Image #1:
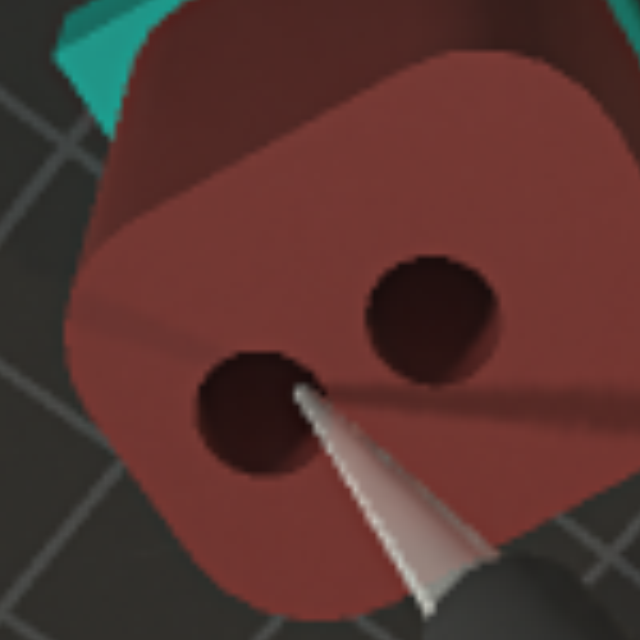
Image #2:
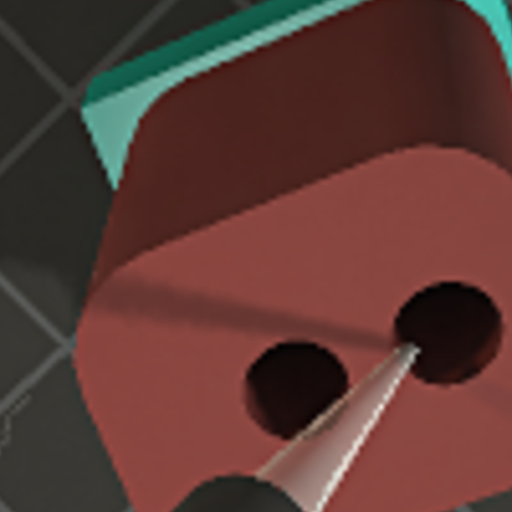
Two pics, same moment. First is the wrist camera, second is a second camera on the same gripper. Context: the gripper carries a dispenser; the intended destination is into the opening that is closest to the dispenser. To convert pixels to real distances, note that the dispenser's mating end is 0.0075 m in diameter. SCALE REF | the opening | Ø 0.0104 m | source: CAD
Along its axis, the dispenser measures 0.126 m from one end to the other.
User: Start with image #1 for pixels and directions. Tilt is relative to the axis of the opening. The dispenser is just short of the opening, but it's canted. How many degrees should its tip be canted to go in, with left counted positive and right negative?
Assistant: -17°

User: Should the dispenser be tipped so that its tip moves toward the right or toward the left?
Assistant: Its tip should move toward the right.

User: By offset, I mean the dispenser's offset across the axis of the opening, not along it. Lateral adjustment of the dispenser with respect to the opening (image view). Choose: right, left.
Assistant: Left

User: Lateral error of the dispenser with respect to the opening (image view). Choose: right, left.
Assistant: Right

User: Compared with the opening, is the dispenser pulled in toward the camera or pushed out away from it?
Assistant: Pulled in

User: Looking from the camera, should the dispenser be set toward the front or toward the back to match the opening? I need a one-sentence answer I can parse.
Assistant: It should be set toward the back.
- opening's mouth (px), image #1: (263, 414)
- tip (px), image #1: (305, 393)
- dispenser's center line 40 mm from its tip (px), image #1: (469, 591)
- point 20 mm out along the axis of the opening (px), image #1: (254, 517)
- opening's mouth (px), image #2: (447, 334)
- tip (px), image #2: (409, 349)
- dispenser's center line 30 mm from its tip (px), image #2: (314, 461)
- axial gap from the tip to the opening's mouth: 0 mm
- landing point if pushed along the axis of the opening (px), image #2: (409, 348)
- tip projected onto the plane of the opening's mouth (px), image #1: (305, 391)

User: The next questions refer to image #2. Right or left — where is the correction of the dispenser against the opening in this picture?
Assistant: Right
